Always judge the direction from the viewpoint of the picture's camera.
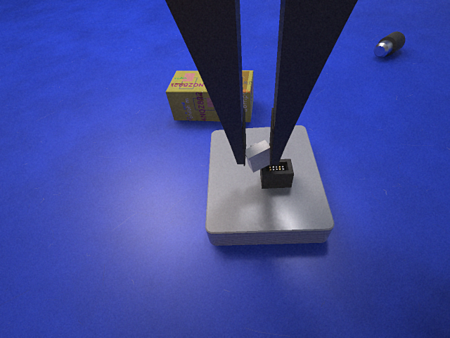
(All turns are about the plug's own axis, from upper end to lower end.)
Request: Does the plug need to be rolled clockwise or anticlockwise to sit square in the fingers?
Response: Clockwise
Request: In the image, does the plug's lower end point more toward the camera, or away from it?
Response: Away
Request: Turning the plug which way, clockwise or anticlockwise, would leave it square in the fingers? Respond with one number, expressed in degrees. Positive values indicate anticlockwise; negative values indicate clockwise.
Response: -28
